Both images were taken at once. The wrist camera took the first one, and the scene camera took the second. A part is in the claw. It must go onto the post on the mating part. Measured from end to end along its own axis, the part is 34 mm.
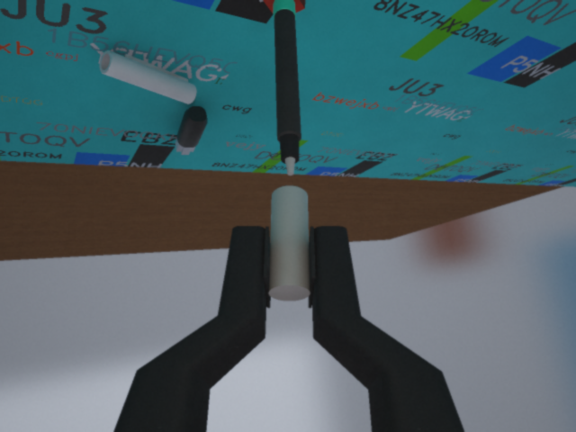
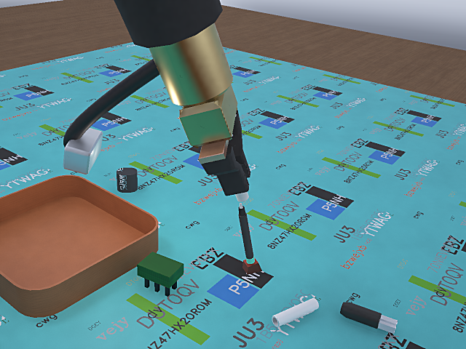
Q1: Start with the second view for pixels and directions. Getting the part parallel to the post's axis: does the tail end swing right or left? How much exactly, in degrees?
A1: right, 9.3°
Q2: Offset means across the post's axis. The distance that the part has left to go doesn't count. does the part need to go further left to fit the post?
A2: yes
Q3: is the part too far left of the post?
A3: no
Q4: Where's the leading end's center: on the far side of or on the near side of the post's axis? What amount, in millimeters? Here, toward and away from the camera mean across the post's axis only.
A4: near side, 1.1 mm
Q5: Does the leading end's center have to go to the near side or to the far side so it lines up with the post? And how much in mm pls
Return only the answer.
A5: far side, 1.1 mm
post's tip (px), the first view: (290, 173)
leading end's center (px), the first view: (289, 195)
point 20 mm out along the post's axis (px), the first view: (292, 231)
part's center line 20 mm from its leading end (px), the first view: (289, 250)
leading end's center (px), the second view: (243, 198)
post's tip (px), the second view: (240, 203)
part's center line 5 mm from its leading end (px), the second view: (241, 194)
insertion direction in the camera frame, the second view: [0.15, 0.83, 0.54]
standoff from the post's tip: 6.2 mm
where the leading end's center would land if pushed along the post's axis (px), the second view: (244, 203)
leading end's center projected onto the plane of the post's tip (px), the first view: (289, 178)
